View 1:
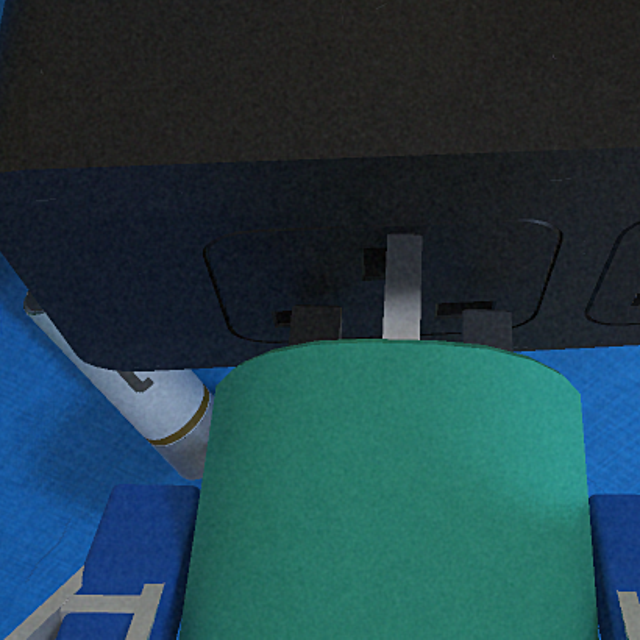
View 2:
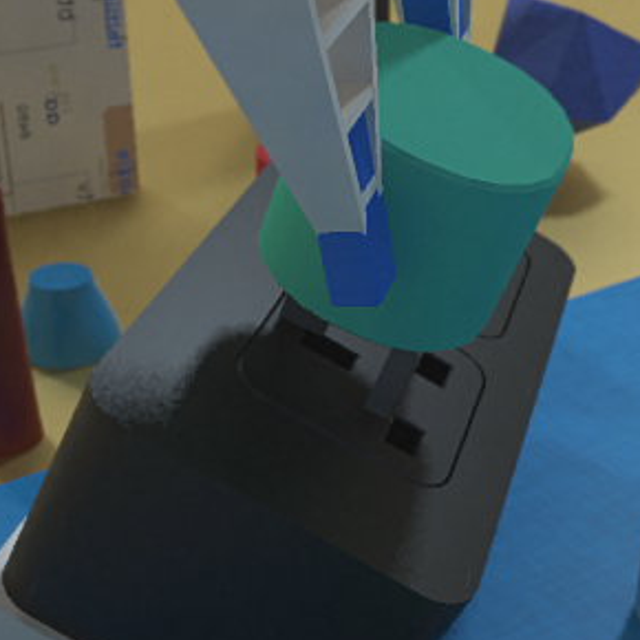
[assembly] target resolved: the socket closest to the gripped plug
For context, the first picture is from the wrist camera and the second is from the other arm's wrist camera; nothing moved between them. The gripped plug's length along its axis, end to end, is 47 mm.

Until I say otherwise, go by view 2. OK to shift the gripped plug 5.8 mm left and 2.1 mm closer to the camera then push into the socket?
Not yet. That move goes the wrong way. Swing the gripped plug's tail end 5 deg right and 5 deg farther from the camera, pivoting on its tip. Move the gripped plug 5.8 mm right and 2.1 mm closer to the camera. Then slide it straight in.
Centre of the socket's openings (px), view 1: [385, 287]
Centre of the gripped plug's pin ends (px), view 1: [403, 278]
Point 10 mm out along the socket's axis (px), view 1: [388, 363]
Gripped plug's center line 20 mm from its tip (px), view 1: [397, 439]
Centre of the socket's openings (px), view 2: [369, 371]
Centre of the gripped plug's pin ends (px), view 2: [345, 342]
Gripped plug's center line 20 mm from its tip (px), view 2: [387, 246]
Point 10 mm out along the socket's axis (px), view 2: [396, 325]
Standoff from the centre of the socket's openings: 1.2 mm
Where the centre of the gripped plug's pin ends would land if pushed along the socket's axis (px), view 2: [342, 347]
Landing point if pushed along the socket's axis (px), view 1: [402, 268]
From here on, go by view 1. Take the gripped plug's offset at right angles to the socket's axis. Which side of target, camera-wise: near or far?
Near.
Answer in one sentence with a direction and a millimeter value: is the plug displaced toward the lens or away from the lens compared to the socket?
It is displaced 5.7 mm toward the lens.
